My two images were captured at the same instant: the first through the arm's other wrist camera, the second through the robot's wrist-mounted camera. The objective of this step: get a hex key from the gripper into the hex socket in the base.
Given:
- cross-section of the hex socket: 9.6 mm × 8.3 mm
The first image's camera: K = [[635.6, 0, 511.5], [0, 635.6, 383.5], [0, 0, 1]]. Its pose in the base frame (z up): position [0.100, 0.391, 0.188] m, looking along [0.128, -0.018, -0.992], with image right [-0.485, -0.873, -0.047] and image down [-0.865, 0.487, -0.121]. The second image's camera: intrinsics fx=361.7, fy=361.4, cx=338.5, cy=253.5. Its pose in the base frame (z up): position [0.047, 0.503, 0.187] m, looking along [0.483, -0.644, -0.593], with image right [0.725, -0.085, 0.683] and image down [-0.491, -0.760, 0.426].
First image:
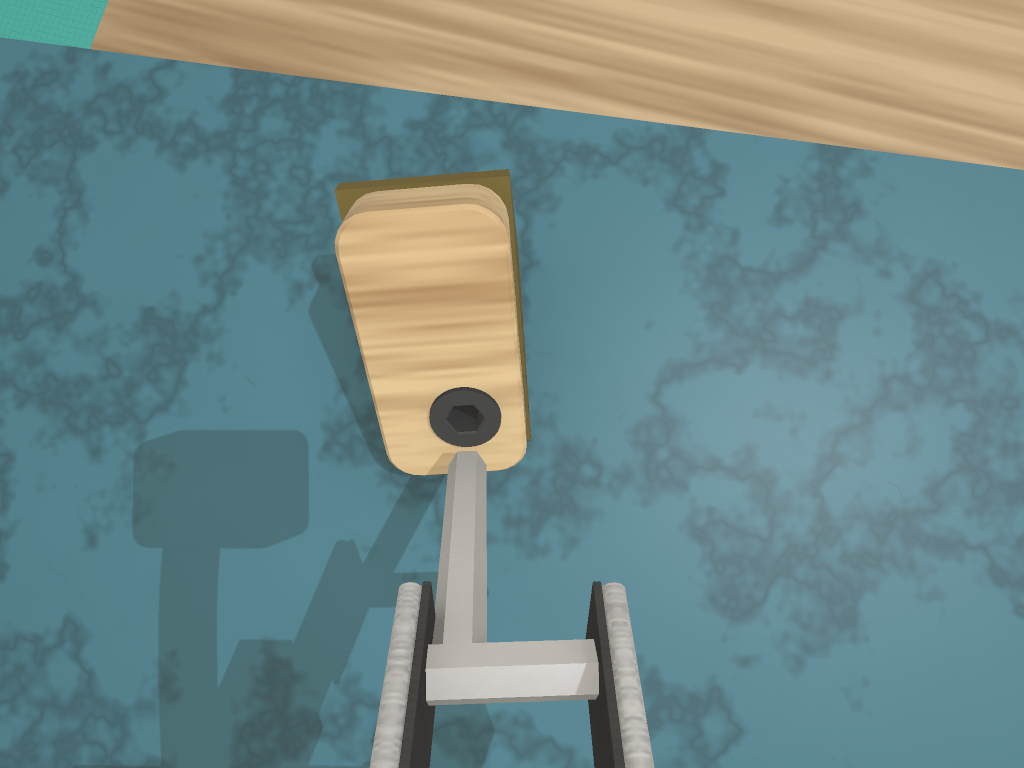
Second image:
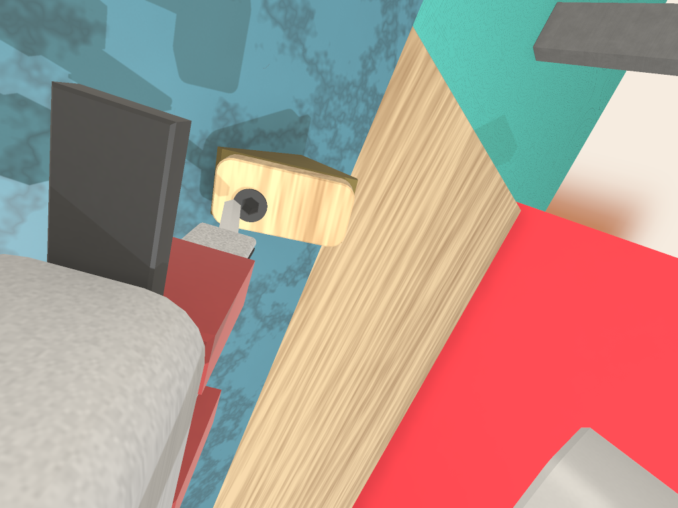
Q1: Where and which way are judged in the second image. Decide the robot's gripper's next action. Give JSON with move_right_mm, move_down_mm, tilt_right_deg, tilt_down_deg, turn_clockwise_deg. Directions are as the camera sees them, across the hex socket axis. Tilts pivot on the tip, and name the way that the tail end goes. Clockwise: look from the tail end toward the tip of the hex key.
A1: {"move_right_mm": 7.3, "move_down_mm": 1.7, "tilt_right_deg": -9, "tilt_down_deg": -5, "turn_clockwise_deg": -5}
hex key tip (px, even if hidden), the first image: [467, 463]
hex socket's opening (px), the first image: [465, 419]
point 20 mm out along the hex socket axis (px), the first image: [460, 475]
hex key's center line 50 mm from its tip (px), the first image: [460, 616]
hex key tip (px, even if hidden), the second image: [231, 207]
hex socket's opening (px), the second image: [249, 206]
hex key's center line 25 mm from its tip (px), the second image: [228, 227]
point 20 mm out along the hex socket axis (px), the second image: [242, 217]
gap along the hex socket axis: 8.0 mm
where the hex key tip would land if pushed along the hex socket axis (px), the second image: [235, 203]
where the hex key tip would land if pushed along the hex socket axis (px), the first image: [469, 442]

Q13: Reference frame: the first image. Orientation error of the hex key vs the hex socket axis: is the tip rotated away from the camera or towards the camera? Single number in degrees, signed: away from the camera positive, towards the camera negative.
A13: 10

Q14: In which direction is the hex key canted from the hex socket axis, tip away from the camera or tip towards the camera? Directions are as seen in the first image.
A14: away
